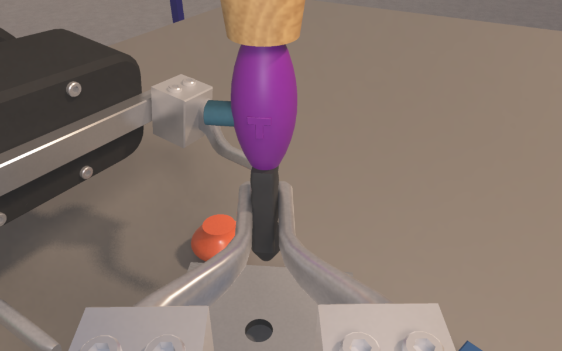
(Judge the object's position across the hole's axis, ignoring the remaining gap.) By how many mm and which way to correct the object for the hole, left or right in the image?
2.8 mm left
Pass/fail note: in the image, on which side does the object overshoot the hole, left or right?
Right
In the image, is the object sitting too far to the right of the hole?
Yes
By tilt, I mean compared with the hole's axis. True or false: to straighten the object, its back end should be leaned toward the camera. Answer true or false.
false
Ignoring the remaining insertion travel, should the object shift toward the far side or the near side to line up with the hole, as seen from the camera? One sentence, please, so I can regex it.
It should shift toward the near side.
